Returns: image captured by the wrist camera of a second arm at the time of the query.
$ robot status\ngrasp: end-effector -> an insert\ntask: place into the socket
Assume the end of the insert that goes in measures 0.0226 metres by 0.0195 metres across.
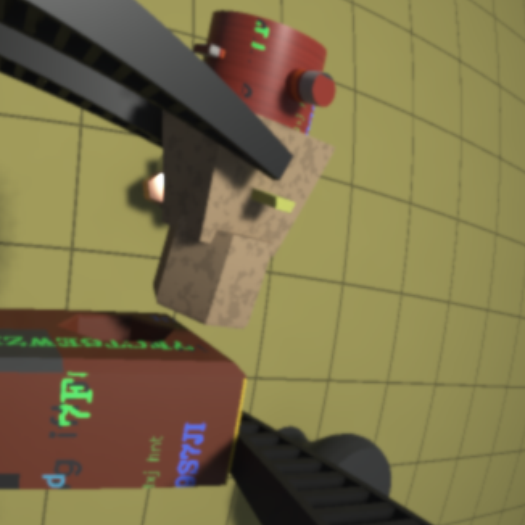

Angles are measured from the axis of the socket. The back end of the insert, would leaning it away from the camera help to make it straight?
Yes
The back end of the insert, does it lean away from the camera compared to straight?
No
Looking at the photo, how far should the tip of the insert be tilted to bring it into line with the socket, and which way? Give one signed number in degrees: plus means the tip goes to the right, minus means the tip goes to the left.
11°
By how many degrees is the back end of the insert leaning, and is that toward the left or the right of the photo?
11°, toward the right.
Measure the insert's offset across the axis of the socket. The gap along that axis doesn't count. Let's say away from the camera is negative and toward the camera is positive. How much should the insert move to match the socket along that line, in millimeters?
+5.7 mm
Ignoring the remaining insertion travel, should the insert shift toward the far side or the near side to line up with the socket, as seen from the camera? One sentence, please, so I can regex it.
It should shift toward the near side.
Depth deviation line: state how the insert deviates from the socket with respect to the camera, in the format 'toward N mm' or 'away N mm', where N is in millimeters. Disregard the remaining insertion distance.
away 5.7 mm
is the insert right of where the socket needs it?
yes
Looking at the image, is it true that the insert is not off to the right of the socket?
No
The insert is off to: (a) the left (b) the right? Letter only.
b
